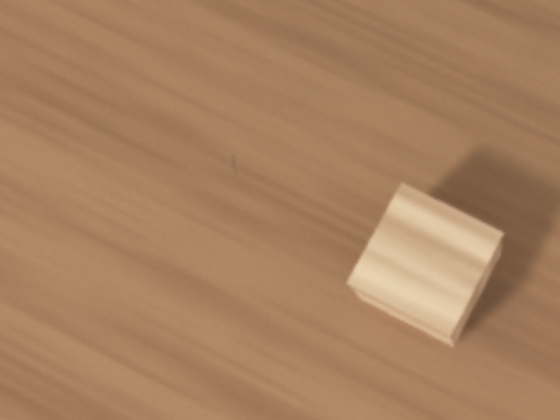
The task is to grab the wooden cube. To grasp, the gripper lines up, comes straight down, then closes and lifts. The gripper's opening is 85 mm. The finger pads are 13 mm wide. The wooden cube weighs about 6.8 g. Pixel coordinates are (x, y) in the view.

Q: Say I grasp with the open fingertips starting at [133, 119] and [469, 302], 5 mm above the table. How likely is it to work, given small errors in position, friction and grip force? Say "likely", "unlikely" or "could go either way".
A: could go either way
